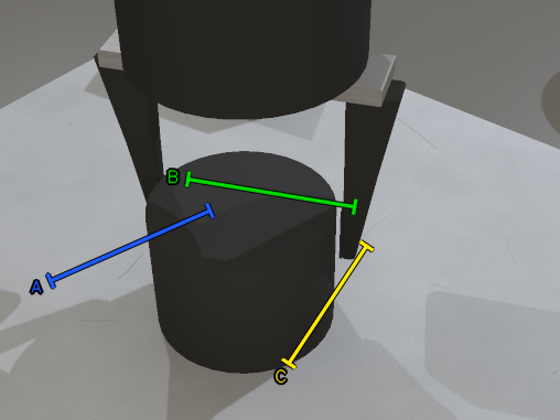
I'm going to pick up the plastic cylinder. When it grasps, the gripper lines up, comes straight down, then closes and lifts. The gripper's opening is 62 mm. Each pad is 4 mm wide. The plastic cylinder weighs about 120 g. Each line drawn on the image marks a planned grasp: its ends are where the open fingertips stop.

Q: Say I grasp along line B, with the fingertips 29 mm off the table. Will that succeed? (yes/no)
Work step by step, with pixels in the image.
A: Open fingertips: (188, 179) and (354, 206)
Way in: clear.
The fingers overlap it by 17 mm from their tips.
They meet a corner or a slope.
That's too steep for friction to hold.
Answer: no
